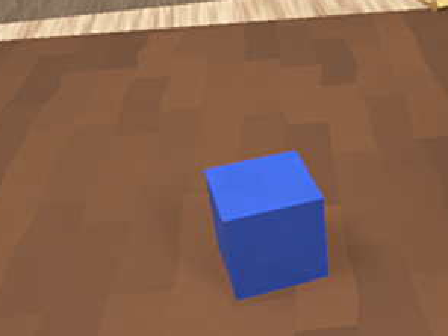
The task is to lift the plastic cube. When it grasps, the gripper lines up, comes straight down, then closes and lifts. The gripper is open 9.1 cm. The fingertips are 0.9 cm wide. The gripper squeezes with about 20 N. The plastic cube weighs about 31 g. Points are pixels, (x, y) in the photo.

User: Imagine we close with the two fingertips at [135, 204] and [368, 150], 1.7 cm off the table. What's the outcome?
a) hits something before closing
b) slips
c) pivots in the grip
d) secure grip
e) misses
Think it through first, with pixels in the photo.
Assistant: Way in: clear.
Between the pads: nothing. They close 0.8 cm to the side of it.
Answer: e
